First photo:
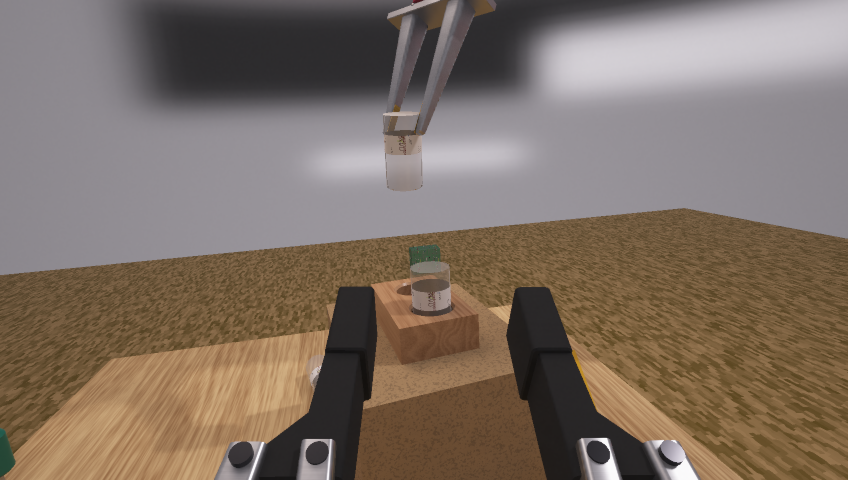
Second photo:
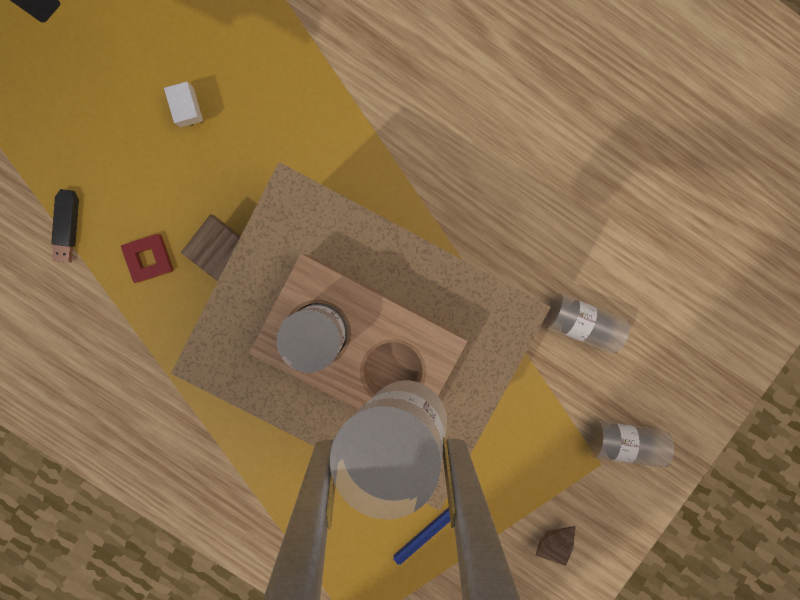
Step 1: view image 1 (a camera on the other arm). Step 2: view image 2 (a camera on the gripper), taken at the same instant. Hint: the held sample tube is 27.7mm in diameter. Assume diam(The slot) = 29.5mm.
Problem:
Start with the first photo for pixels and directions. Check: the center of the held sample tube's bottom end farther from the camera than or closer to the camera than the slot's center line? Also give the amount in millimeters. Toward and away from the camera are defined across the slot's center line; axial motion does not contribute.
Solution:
Farther, 3.4 mm

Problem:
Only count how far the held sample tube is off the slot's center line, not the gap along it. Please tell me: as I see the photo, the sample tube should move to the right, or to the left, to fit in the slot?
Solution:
To the right

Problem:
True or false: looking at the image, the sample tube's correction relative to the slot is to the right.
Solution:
True

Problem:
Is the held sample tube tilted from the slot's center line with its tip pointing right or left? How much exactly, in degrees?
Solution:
Left, 1 degree

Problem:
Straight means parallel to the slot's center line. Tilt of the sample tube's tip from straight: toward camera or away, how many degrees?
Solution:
Away, 9°
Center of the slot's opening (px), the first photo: x=414, y=288
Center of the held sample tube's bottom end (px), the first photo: x=404, y=186
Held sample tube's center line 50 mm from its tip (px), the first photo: x=402, y=119
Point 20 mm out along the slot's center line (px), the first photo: x=413, y=264
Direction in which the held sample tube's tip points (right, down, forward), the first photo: [0.02, 0.92, 0.39]
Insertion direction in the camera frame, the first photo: [0.05, 0.97, 0.24]
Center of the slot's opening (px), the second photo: x=393, y=372
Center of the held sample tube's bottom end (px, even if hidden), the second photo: x=407, y=420
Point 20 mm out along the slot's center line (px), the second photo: x=393, y=380
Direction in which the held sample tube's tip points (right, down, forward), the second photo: [0.11, 0.03, 0.99]
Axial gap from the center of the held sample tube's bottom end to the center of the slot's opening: 81.9 mm
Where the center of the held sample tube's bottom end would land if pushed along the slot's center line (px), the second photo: x=401, y=372
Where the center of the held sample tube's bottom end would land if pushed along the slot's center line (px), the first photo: x=411, y=286

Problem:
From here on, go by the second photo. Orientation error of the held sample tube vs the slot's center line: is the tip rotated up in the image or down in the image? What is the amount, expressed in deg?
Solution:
Down, 5 degrees

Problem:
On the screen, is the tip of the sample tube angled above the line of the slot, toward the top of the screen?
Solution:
No
